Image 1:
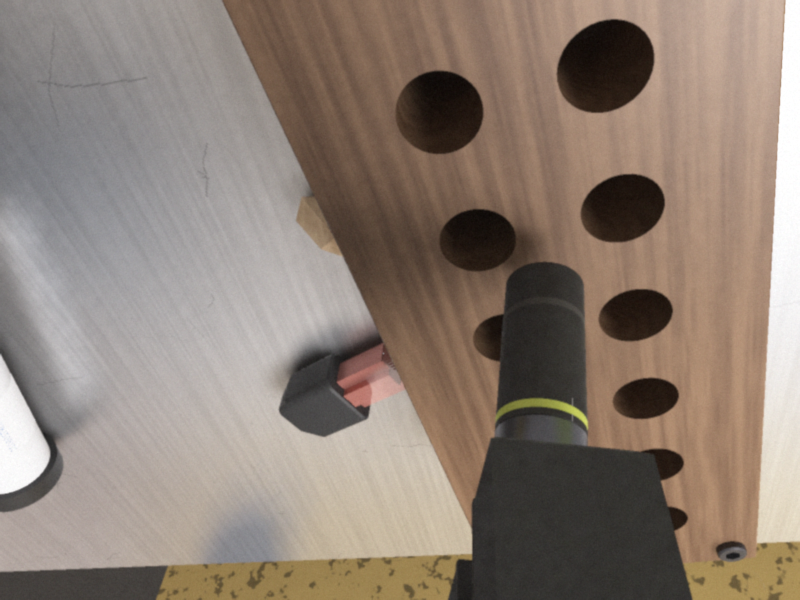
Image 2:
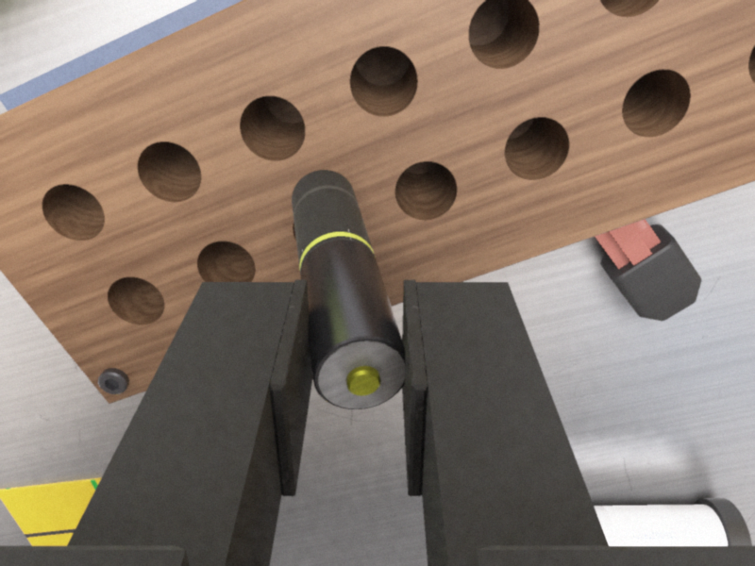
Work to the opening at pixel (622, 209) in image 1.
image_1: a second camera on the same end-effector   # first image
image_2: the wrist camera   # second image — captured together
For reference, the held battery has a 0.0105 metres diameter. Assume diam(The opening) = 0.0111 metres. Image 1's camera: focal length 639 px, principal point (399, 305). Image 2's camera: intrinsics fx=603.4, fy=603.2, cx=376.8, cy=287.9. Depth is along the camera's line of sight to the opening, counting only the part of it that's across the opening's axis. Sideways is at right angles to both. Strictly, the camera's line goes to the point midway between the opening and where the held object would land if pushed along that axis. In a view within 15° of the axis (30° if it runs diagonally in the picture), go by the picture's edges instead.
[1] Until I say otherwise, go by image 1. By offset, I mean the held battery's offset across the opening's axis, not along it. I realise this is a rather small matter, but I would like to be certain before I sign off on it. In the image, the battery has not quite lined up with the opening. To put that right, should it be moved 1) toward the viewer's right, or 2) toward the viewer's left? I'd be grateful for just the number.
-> 1
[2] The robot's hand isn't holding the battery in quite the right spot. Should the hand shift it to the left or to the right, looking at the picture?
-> It should shift it to the right.
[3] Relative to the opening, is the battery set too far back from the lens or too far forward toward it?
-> Too far back from the lens, 4 mm.
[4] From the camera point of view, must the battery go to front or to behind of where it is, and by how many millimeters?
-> To front, 4 mm
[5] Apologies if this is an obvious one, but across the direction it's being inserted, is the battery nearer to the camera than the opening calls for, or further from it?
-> further
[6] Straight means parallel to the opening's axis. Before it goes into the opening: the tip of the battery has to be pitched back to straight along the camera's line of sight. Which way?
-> Away from the lens
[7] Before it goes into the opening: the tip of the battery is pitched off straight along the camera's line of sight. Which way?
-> Toward the lens
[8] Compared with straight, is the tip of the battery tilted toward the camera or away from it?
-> The tip is tilted 7° toward the camera.
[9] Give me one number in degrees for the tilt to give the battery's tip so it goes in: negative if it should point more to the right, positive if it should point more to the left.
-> +8°
